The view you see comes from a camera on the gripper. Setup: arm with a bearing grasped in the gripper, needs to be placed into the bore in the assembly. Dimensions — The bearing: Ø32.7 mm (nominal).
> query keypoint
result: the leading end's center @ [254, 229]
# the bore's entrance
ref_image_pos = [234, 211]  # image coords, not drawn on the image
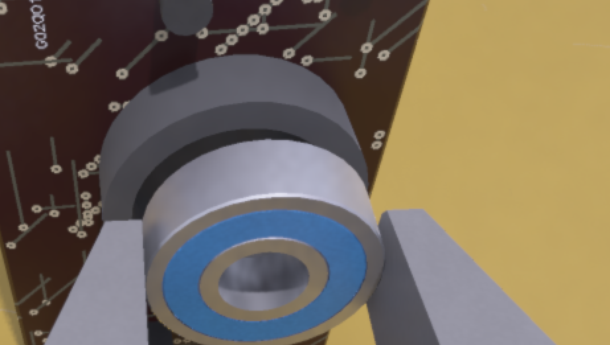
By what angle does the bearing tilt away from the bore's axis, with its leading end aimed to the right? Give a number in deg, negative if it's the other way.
3
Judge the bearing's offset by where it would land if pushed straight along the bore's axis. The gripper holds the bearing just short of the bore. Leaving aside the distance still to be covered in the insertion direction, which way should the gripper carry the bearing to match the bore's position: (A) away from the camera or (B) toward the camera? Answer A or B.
A
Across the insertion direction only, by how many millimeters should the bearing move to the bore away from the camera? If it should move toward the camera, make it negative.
+6.6 mm
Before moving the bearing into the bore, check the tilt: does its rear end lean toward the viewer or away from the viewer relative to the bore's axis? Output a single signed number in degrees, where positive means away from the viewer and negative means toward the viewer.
-1
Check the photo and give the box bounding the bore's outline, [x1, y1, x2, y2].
[132, 128, 338, 278]
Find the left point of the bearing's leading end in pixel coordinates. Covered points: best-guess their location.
[145, 252]
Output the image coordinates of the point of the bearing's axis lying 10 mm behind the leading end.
[263, 281]
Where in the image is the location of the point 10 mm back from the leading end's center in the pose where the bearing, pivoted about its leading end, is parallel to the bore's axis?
[267, 282]
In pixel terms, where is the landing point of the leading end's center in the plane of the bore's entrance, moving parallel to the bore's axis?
[241, 179]
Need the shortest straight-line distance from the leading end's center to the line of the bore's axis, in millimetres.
6.9 mm
